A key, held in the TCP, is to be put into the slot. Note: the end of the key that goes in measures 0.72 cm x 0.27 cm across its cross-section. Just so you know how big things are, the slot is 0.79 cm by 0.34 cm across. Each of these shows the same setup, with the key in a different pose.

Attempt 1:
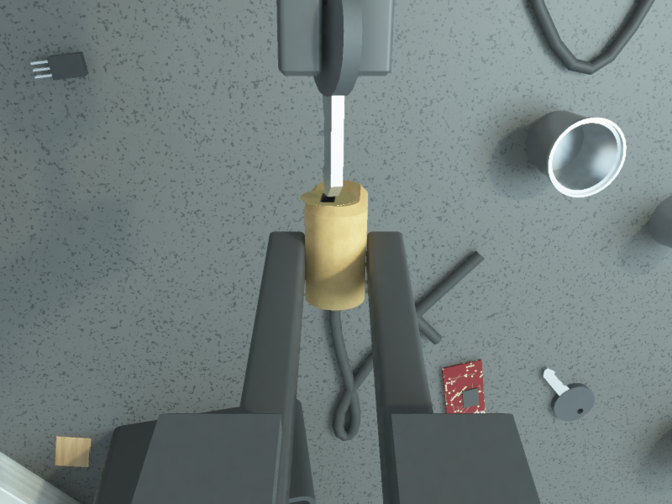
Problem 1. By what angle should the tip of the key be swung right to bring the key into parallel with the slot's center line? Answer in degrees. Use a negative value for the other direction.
0
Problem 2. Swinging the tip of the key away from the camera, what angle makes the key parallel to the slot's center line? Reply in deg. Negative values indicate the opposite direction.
0
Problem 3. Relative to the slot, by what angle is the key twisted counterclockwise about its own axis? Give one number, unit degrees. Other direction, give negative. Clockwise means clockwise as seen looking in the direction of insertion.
21
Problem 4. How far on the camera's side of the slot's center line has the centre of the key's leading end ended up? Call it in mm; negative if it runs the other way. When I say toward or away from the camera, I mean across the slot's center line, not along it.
3.7
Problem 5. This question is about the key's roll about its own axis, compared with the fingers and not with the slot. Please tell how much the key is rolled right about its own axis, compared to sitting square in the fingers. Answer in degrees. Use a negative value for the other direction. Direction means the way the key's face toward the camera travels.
11
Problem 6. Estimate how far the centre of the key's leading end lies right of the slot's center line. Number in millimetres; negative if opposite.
0.8
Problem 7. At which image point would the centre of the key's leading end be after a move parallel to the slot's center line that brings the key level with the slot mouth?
[331, 202]
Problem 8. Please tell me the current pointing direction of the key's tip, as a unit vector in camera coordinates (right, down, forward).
[-0.01, 0.93, 0.38]

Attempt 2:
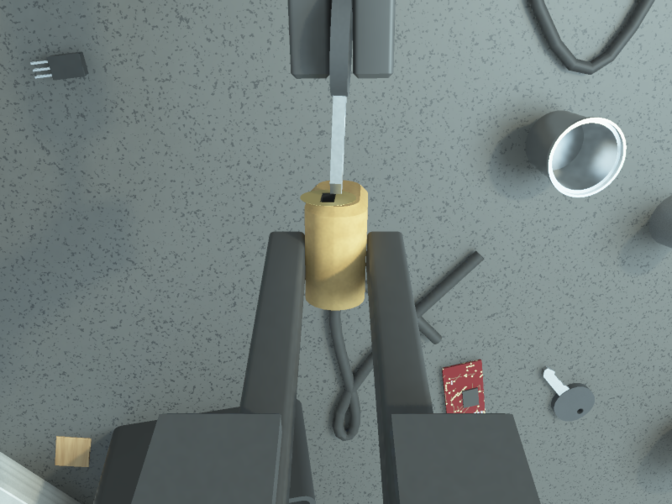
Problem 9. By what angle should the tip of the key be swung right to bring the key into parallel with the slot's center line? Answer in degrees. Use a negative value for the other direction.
2
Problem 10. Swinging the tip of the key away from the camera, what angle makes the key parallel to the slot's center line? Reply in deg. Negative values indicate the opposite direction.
2
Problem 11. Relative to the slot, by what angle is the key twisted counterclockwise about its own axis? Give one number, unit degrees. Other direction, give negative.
0
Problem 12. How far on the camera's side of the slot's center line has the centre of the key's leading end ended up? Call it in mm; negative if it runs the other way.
-0.9
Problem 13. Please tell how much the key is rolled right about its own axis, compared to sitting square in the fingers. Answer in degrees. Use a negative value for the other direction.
0
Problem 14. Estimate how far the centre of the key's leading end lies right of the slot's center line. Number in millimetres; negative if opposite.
1.8
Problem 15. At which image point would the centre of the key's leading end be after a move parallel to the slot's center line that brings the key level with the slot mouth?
[336, 196]
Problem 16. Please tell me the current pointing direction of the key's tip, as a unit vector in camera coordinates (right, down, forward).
[-0.04, 0.94, 0.34]

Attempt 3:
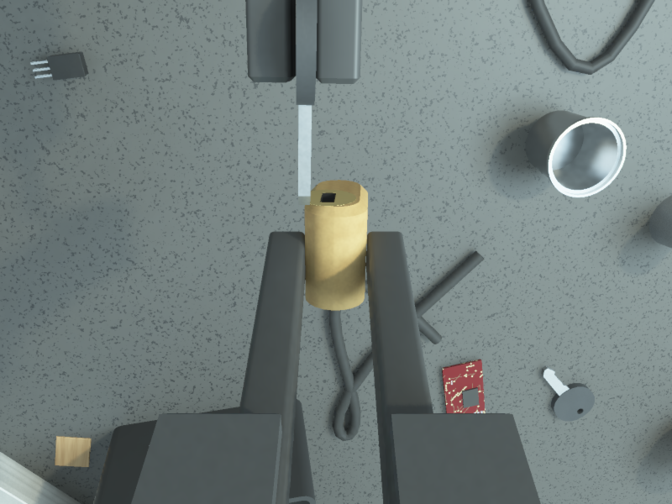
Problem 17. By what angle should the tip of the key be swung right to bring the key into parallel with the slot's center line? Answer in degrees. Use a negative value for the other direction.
1
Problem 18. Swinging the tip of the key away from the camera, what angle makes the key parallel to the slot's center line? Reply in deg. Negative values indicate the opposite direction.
-2
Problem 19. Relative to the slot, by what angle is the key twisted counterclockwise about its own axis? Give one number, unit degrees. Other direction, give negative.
7
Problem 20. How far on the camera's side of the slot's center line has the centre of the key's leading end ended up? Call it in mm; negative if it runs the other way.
6.0
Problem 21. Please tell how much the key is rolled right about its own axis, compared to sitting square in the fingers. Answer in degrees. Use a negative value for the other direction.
7
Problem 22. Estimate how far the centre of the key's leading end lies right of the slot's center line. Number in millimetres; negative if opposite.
-5.6
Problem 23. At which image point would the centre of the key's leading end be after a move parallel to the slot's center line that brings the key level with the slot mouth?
[303, 205]
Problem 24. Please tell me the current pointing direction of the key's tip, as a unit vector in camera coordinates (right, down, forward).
[-0.03, 0.91, 0.41]

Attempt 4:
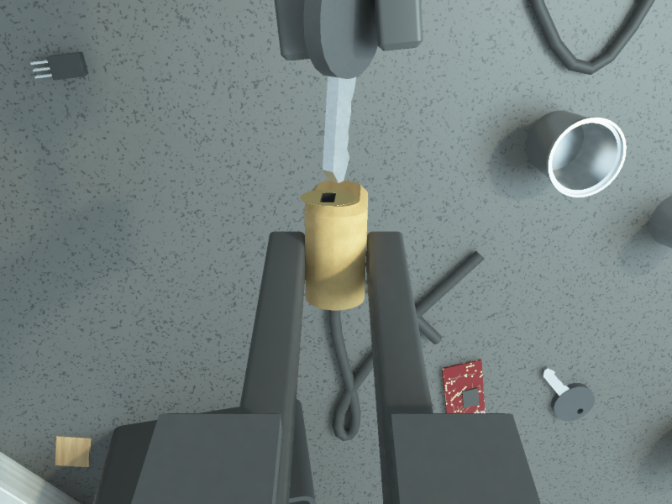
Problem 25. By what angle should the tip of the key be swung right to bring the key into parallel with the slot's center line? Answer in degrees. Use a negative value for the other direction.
3
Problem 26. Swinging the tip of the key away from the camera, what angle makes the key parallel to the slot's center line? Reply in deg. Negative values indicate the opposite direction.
-2
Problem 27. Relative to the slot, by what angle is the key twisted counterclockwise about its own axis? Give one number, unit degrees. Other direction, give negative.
-29
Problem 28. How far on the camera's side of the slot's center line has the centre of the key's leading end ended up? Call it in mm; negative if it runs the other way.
6.4
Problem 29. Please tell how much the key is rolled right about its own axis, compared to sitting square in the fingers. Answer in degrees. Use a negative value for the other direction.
-29
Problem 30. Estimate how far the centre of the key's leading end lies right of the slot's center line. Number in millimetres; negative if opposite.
1.7
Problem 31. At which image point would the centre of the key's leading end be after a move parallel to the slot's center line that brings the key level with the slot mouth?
[335, 205]
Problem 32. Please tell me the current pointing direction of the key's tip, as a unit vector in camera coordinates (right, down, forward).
[-0.06, 0.91, 0.40]

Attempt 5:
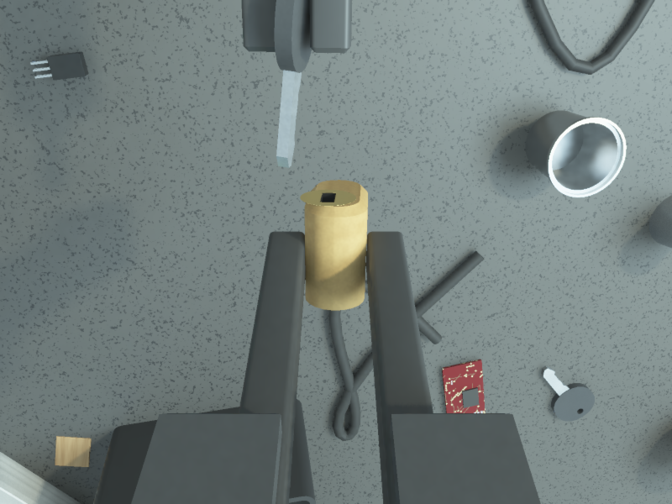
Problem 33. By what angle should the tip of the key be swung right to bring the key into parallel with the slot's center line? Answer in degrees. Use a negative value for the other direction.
6
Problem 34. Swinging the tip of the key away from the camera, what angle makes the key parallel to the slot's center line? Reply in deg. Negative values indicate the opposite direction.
-1
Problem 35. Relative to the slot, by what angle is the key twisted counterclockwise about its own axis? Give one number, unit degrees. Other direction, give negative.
-6
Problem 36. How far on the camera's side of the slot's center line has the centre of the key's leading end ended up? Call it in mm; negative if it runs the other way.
-7.3
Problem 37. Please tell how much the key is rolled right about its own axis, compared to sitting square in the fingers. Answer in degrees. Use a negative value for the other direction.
-6
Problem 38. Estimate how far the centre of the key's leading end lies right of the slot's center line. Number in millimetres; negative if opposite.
-10.3
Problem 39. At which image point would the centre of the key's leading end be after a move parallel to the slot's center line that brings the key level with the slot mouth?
[285, 189]
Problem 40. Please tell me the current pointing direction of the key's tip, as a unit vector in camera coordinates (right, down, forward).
[-0.12, 0.92, 0.38]
